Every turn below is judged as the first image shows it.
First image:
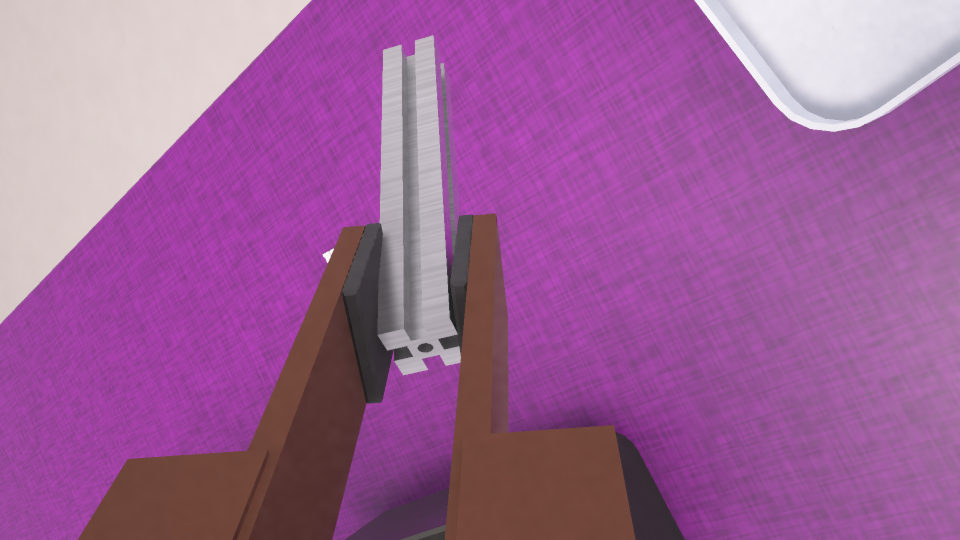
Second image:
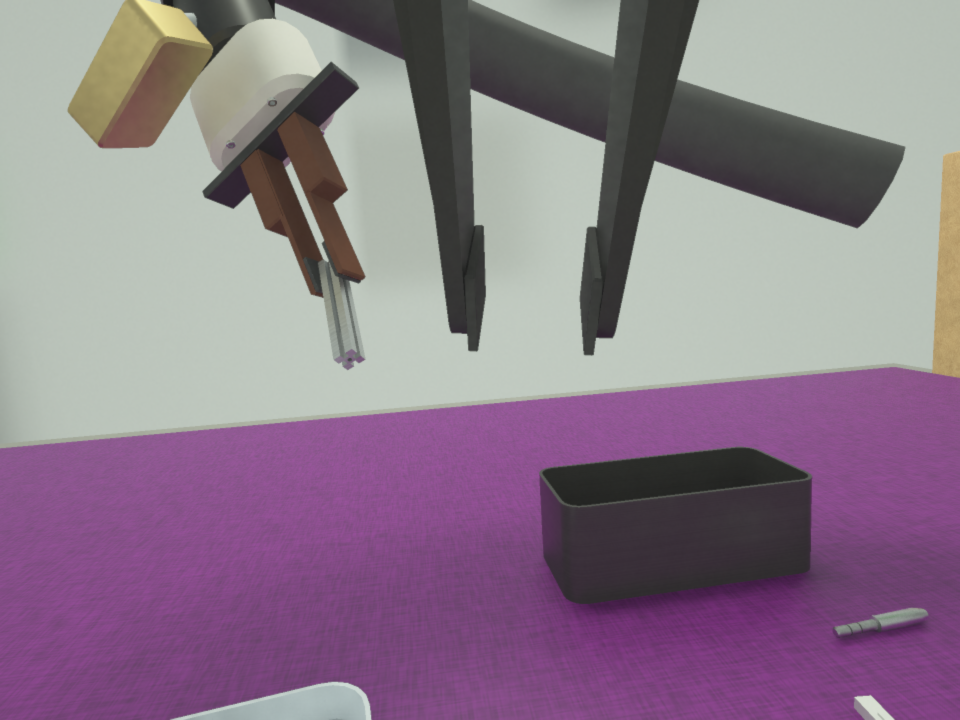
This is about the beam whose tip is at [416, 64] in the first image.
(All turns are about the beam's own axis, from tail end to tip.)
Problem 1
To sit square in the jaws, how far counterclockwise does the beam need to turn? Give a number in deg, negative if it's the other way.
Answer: -9
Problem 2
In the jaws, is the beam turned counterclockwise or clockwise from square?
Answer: counterclockwise
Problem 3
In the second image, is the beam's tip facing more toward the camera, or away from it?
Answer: toward
